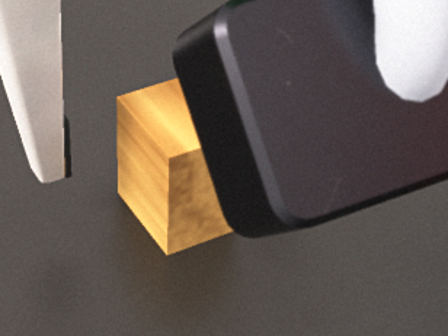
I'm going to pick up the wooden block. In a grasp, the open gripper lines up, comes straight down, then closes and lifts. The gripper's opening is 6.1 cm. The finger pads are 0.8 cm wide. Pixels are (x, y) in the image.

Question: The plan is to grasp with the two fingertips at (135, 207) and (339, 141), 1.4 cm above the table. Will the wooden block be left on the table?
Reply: No.
